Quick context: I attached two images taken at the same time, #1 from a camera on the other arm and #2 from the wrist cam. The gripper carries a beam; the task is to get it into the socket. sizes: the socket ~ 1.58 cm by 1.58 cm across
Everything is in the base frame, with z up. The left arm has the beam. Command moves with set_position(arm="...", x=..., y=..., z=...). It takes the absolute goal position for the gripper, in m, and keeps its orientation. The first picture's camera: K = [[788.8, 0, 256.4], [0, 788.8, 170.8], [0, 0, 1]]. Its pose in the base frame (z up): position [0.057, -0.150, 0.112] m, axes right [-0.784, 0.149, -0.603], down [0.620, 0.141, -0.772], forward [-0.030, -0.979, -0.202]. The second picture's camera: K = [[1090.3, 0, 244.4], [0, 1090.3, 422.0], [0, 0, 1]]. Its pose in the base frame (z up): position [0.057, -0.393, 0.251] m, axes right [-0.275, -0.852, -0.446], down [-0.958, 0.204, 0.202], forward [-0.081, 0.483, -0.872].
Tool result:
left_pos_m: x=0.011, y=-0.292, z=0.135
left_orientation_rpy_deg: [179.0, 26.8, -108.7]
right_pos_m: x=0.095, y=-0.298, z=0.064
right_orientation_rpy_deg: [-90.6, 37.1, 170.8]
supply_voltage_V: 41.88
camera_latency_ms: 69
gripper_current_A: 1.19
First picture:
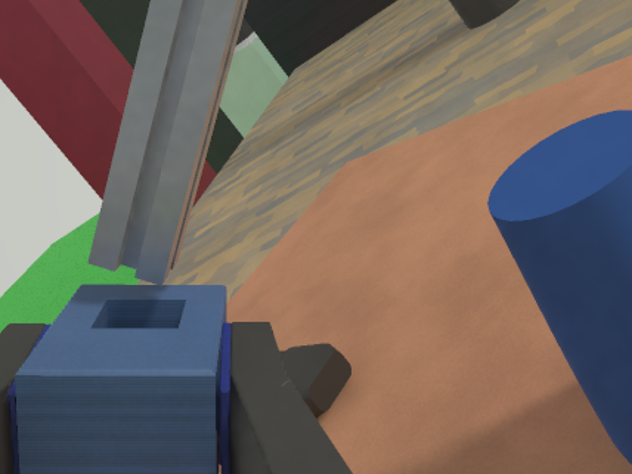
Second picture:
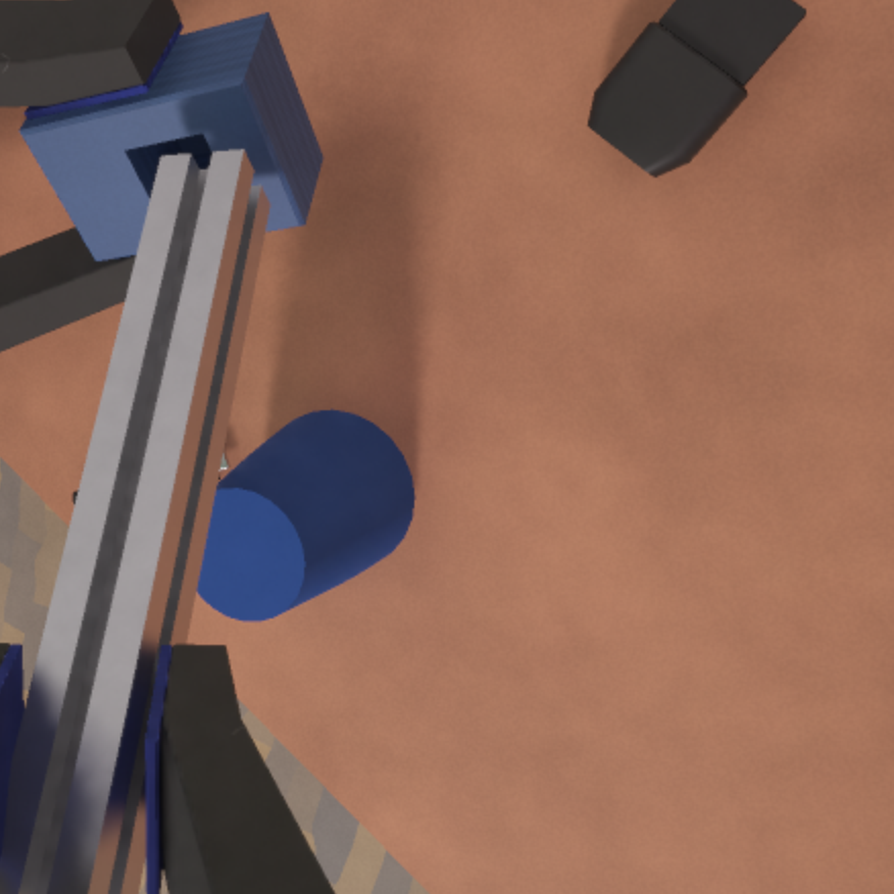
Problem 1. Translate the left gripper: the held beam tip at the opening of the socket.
set_position(arm="left", x=0.015, y=-0.282, z=0.129)

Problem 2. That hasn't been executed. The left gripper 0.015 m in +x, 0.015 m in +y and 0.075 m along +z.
set_position(arm="left", x=0.026, y=-0.277, z=0.210)

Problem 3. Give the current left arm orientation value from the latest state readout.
[179.0, 26.8, -108.7]
